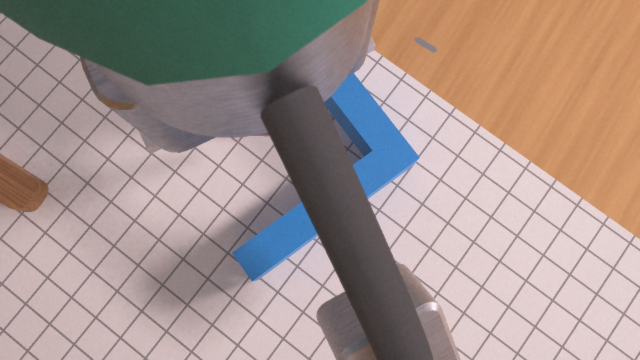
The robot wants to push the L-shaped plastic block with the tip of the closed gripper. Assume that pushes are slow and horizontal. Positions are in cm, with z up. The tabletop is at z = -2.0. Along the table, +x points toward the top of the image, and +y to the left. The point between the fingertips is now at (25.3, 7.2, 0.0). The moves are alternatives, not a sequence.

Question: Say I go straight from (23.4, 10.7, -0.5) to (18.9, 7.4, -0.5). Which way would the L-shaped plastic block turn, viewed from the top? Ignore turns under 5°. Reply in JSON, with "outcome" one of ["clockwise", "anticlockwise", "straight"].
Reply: {"outcome": "anticlockwise"}

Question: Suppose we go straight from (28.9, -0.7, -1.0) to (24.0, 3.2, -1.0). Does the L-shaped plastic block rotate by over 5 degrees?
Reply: No

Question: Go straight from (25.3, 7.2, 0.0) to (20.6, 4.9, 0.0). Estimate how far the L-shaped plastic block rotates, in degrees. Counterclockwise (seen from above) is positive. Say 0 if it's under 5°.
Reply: 17

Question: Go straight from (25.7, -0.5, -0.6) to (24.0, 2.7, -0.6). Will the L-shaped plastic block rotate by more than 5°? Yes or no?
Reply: No

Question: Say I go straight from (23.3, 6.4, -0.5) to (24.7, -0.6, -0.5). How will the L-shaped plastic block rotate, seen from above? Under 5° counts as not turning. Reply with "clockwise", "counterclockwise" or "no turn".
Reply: clockwise

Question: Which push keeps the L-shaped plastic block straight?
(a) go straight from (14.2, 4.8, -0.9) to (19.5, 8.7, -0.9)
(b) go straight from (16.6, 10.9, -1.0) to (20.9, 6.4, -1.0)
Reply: (b)

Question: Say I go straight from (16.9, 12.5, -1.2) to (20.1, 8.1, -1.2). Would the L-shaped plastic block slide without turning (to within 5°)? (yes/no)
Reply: yes

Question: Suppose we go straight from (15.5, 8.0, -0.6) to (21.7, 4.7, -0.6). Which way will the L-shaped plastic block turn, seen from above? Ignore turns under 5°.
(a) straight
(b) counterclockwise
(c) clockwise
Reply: c
